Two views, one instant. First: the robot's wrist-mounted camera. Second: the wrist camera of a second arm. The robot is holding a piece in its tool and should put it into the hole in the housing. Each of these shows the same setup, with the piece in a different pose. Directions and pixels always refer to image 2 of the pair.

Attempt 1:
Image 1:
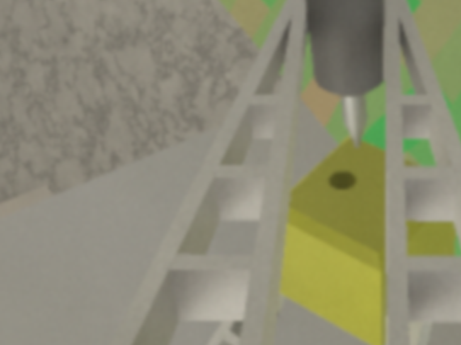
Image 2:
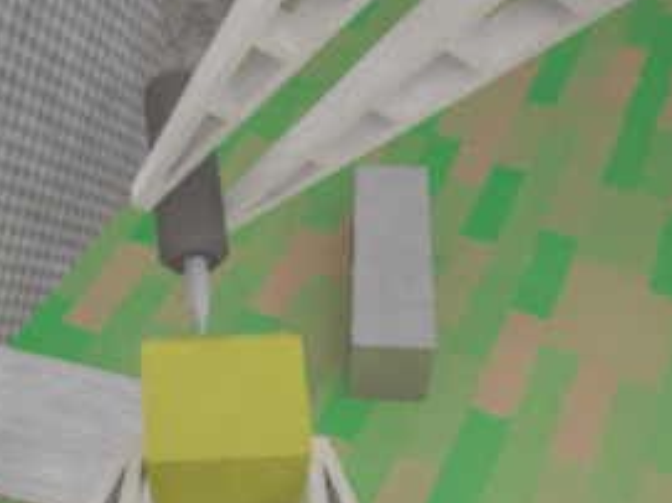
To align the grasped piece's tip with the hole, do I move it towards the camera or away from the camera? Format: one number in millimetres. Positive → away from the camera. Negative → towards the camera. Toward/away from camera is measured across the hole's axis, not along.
-1.9
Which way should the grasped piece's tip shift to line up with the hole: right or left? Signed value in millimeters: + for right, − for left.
-2.2
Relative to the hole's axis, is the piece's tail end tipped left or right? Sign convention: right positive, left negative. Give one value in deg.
-3

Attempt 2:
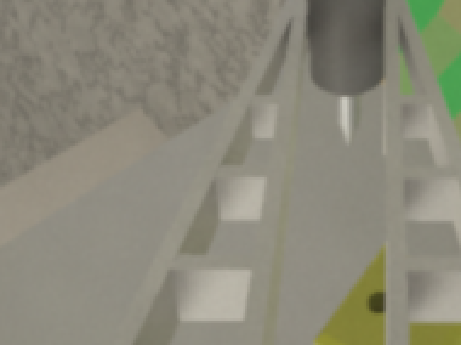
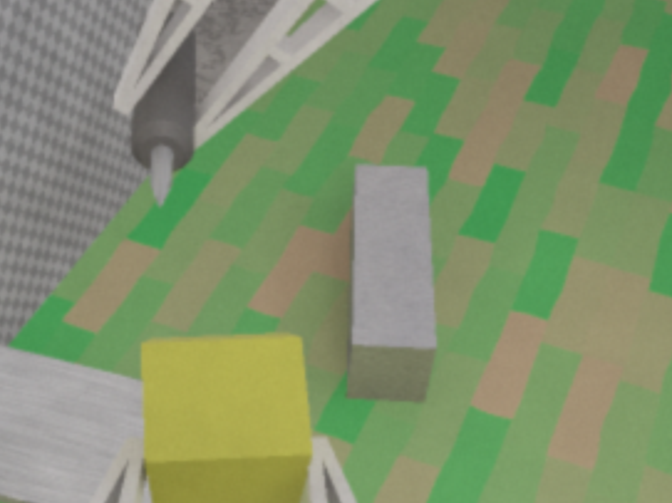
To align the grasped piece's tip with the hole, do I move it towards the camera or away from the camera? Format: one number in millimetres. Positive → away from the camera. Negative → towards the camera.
-6.3
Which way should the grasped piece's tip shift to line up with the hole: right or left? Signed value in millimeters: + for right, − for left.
4.3
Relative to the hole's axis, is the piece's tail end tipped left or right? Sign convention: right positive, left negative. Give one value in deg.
3

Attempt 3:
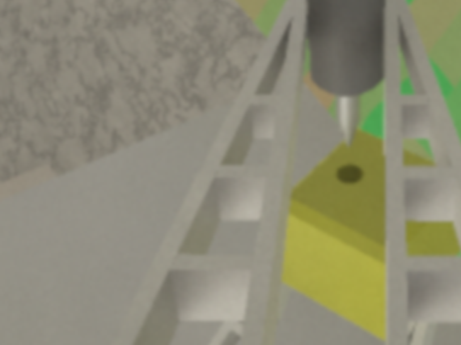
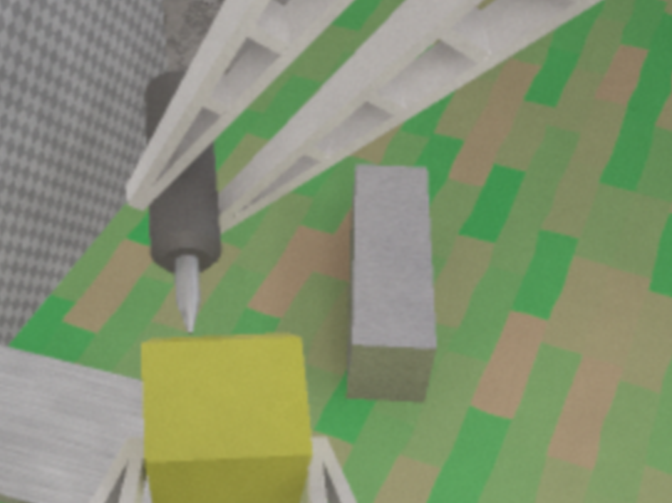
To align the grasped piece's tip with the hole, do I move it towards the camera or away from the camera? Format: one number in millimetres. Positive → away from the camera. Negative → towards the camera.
0.0
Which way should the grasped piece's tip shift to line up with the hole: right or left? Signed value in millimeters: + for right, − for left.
0.0
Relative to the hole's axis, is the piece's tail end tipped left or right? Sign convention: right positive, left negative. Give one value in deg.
0
